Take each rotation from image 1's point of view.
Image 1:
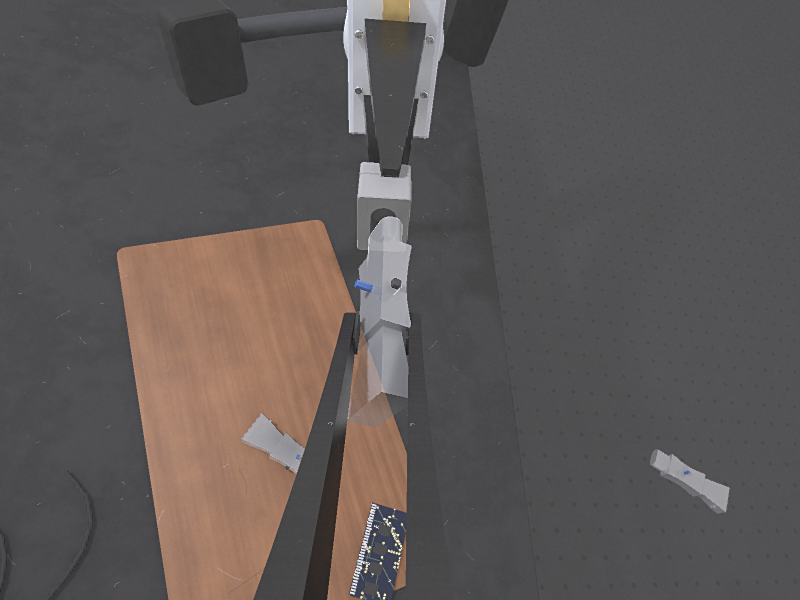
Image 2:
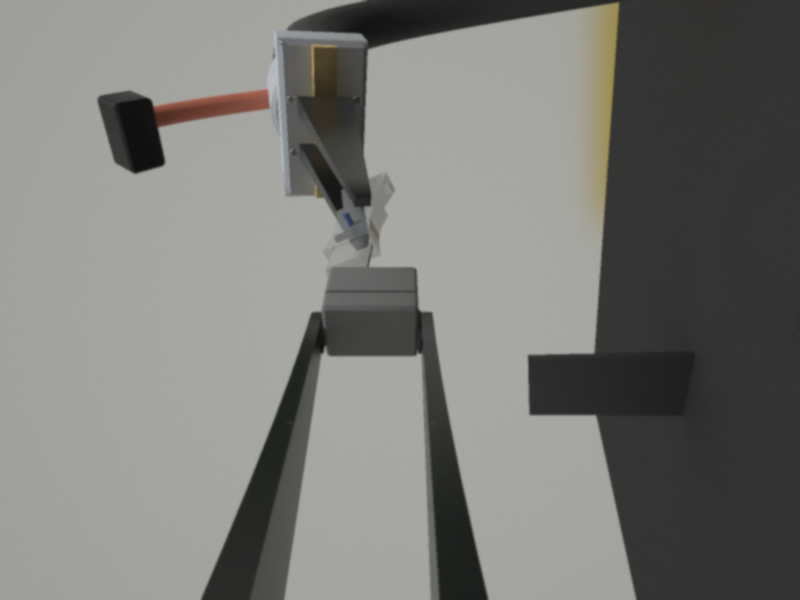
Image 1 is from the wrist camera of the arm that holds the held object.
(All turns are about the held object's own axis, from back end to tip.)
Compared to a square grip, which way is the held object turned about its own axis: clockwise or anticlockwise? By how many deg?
30° clockwise
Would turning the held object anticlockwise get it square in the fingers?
yes
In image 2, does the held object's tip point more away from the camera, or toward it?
toward
